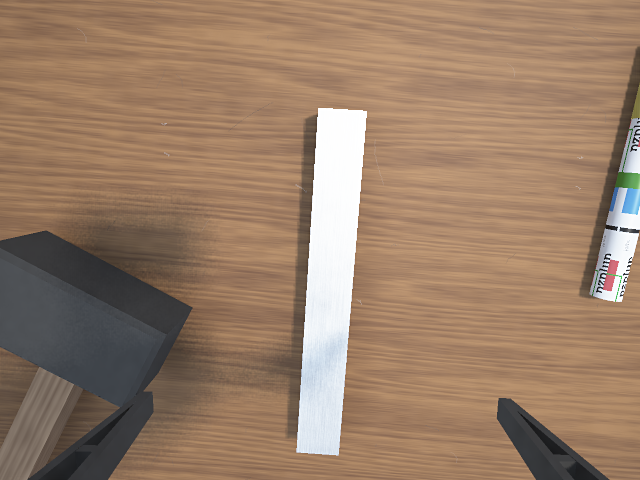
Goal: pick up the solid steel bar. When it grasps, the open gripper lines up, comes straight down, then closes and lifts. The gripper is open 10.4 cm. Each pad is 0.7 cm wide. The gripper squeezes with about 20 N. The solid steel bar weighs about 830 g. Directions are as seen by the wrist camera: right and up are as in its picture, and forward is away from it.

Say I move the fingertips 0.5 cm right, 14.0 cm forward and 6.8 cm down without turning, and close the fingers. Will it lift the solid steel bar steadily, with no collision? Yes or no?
No

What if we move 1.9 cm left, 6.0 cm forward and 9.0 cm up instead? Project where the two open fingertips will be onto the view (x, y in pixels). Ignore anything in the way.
[163, 147] and [398, 149]

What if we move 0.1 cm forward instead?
[154, 400] and [496, 407]

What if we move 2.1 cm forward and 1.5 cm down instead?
[176, 421] and [472, 427]

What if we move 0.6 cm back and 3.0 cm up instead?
[144, 307] and [506, 312]

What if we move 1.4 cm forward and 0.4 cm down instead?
[169, 398] and [480, 404]

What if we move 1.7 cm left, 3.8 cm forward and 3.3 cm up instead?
[148, 279] and [413, 283]
